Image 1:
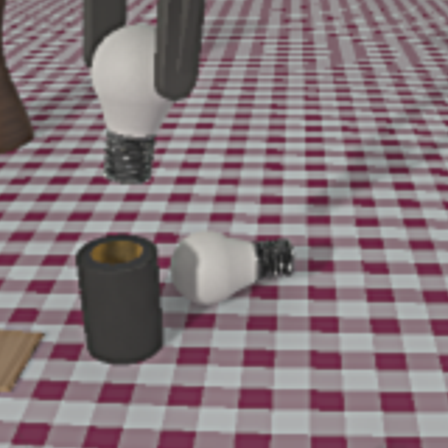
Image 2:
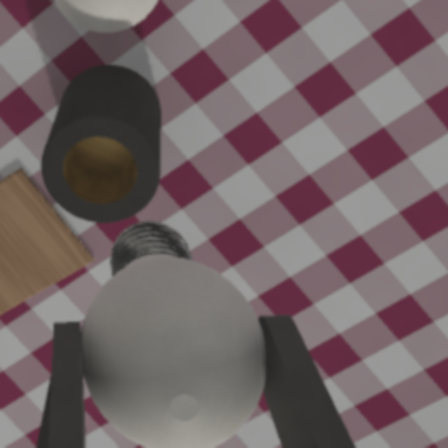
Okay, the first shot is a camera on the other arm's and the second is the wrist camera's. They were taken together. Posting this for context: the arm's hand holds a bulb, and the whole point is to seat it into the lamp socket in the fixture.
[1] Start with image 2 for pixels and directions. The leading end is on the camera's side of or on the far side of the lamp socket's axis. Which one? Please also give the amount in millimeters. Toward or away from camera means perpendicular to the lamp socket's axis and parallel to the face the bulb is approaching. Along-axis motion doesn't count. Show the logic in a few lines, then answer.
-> Image 2: leading end at x=149, y=256, lamp socket at x=99, y=170
Image 1: leading end at x=126, y=176, lamp socket at x=116, y=251
Let g be the gap along the axis, d the offset away from image 2's camera, and s the offset to the right in image 2
s ≈ 10.9 mm
In image 2 it looks 12.9 mm out along the axis: 0.45 g + 0.89 d - 0.07 s = 12.9
In image 1 it looks 20.4 mm out along the axis: 0.89 g - 0.23 d - 0.38 s = 20.4
Solving: g = 27.9 mm, d = 1.2 mm
Answer: 1.2 mm to the far side
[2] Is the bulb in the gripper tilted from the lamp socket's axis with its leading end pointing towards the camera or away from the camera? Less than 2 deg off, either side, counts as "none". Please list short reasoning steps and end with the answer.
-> Leading end at x=149, y=256
30 mm back along its center line: x=171, y=352
If it were straight, that would be at x=145, y=375
The difference has a component of 24.5 px towards the camera
At about 6.09 px/mm, that's 24.5 / 6.09 = 4.0 mm
Its tail end leans asin(4.0 / 30) = 8° that way, so its leading end points away from the camera
Answer: Away
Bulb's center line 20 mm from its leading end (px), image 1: x=134, y=106
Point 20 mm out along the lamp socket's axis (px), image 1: x=111, y=190
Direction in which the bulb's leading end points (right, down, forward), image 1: [-0.17, 0.85, 0.50]
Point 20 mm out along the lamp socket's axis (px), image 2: x=91, y=218
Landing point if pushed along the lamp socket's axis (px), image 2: x=152, y=183
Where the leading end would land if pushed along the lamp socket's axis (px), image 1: x=133, y=266
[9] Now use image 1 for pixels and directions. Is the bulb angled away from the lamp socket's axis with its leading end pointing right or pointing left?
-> Left
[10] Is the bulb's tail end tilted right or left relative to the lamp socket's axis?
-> Right
